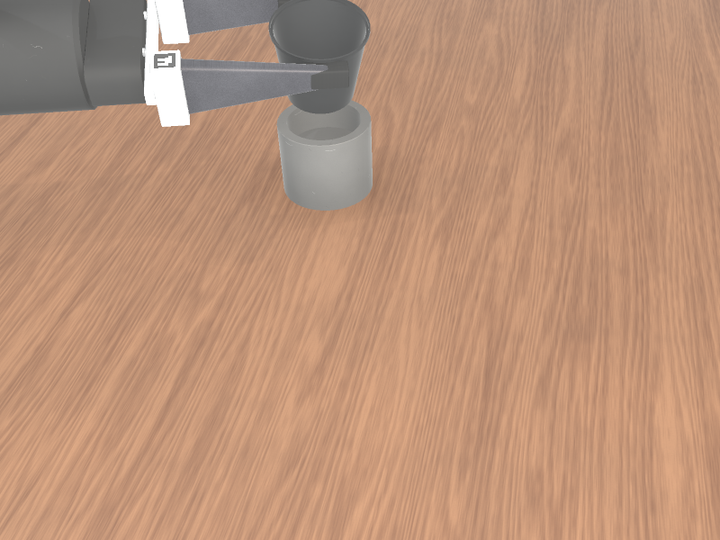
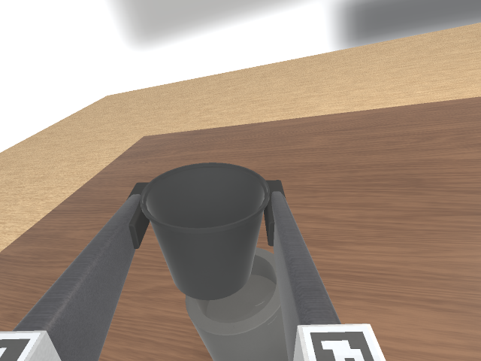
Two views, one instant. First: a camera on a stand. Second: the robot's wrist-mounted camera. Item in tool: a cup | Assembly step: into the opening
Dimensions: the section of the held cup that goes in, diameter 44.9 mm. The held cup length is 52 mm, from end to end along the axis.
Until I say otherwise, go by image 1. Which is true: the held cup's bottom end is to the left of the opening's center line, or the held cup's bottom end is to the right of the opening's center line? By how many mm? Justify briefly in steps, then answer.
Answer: Lower end at (320, 90), opening at (323, 120)
Gap along the axis ≈ 17.5 mm
Pushed straight in, it lands at (321, 113)
Its miss has a component of 1.4 px to the left
Scale that way ≈ 1.49 px/mm
Offset = 1.4 / 1.49 = 0.9 mm
Answer: 0.9 mm left
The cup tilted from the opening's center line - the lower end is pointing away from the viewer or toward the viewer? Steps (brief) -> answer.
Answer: If it were straight, the cup would be seen about 61° from end-on
It's seen about 48° from end-on
Its upper end leans 61 - 48 = 13° toward the viewer, so its lower end points away from the viewer
Answer: Away
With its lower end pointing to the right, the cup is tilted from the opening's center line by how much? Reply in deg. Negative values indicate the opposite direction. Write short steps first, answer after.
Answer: Lower end at (320, 90)
50 mm back along its center line: (319, 28)
If it were straight, that would be at (315, 18)
The difference has a component of 3.8 px to the right
At about 1.62 px/mm, that's 3.8 / 1.62 = 2.3 mm
Its upper end leans asin(2.3 / 50) = 3° that way, so its lower end points to the left
Answer: -3
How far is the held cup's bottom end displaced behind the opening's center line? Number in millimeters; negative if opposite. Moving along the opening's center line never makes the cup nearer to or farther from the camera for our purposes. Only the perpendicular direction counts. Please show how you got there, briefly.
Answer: Image 1: lower end at (320, 90), opening at (323, 120)
Image 2: lower end at (212, 267), opening at (235, 284)
Let g be the gap along the axis, d the offset away from image 1's camera, and s the offset to the right in image 1
s ≈ -1.0 mm
In image 1 it looks 19.7 mm out along the axis: 0.86 g + 0.52 d = 19.7
In image 2 it looks -9.0 mm across the axis (right is positive): -0.94 d + 0.33 s = -9.0
Solving: g = 17.3 mm, d = 9.2 mm
Answer: +9.2
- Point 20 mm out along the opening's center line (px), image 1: (322, 93)
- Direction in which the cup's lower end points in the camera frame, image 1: [-0.03, 0.58, 0.81]
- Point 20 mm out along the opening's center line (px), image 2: (226, 261)
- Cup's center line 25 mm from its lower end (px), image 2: (209, 233)
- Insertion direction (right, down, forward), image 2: [0.25, 0.83, 0.50]
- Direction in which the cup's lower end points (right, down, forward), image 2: [0.01, 0.88, 0.48]
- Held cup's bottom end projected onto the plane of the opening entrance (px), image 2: (220, 287)
